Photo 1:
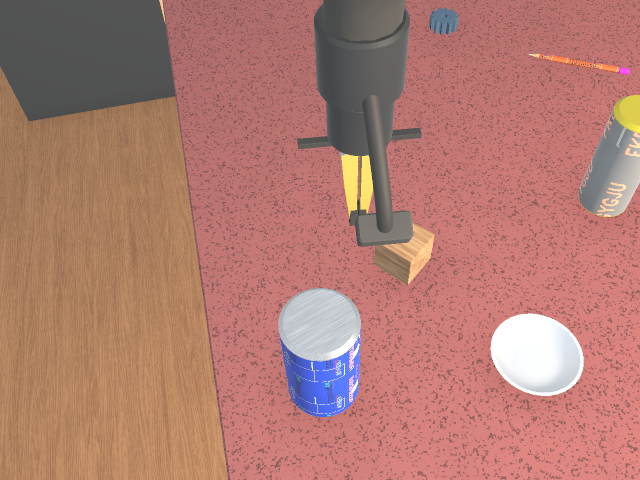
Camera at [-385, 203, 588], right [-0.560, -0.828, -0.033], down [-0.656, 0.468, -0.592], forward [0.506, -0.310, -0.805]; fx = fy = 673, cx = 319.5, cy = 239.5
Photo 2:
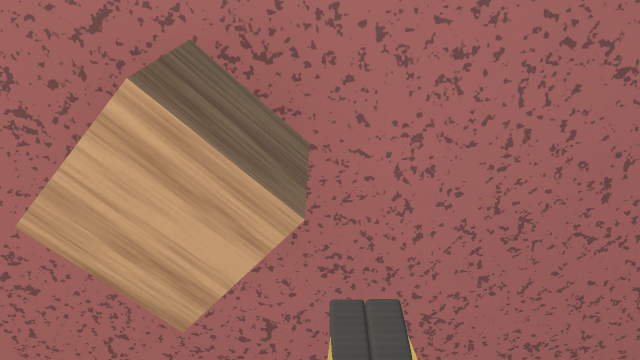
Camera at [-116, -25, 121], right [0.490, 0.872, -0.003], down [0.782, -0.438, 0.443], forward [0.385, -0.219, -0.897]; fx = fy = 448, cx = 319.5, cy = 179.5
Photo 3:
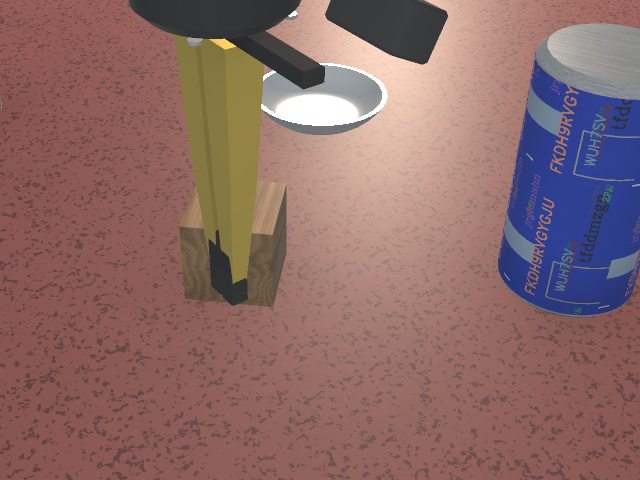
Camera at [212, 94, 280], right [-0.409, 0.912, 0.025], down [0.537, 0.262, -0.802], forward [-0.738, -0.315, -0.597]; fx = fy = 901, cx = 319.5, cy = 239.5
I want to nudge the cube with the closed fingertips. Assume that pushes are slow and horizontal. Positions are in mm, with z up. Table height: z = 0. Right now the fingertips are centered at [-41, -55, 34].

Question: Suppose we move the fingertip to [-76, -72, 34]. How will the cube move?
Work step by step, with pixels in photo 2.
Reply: The push goes from [364, 310] to [231, 235].
In photo 2, it goes mostly left.
The center of mass is at [186, 178]. Projected to the push's height, it's at [171, 203].
The push's line passes through the center of mass.
Pushing left, through the center of mass, slides it with almost no turn.
Answer: It slides along with almost no turn.

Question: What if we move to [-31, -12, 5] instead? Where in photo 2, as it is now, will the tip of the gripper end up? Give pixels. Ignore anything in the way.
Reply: [499, 210]
